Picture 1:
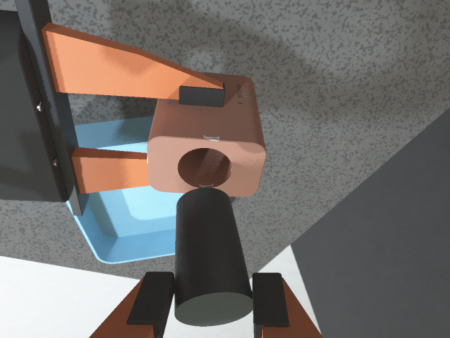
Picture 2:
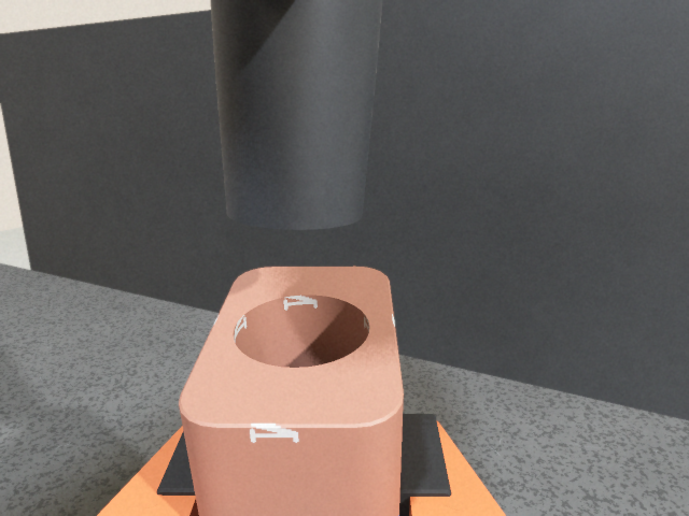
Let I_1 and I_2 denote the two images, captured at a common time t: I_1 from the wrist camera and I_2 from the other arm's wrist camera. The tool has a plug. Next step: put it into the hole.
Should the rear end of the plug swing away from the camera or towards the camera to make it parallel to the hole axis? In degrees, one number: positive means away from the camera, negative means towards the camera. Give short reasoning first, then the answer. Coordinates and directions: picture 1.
If it were straight, the plug would be seen about 48° from end-on
It's seen about 52° from end-on
Its rear end leans 52 - 48 = 4° away from the camera, so its tip points towards the camera
Answer: -4
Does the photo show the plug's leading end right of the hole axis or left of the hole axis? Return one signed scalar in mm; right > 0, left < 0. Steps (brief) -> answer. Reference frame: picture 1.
Tip at (203, 205), hole at (204, 169)
Gap along the axis ≈ 23.7 mm
Pushed straight in, it lands at (204, 169)
Its miss has a component of 0.0 px right
Scale that way ≈ 2.06 px/mm
Offset = 0.0 / 2.06 = 0.0 mm
Answer: 0.0
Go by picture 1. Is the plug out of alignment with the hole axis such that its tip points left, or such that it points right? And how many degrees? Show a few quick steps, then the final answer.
Tip at (203, 205)
30 mm back along its center line: (210, 268)
If it were straight, that would be at (201, 266)
The difference has a component of 8.7 px right
At about 2.69 px/mm, that's 8.7 / 2.69 = 3.2 mm
Its rear end leans asin(3.2 / 30) = 6° that way, so its tip points left
Answer: 6 deg left
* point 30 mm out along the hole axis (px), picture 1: (203, 216)
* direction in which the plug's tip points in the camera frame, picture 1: [-0.13, -0.71, 0.69]
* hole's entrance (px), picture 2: (302, 327)
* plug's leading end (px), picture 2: (295, 212)
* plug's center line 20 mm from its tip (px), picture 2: (296, 94)
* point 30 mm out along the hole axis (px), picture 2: (293, 178)
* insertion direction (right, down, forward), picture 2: [0.02, 0.91, 0.41]
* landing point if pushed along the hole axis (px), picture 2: (302, 327)
